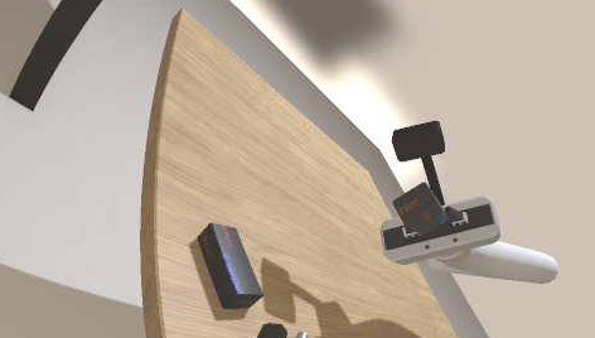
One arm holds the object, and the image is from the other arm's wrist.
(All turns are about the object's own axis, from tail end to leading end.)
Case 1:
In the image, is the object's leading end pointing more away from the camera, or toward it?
Toward

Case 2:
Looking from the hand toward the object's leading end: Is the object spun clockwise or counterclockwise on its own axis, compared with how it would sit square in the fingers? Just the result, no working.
Clockwise

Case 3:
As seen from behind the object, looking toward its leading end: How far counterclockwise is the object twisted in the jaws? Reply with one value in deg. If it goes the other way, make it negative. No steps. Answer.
-17.5

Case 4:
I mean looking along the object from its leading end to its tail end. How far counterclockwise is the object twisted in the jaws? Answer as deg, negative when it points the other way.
+17.5
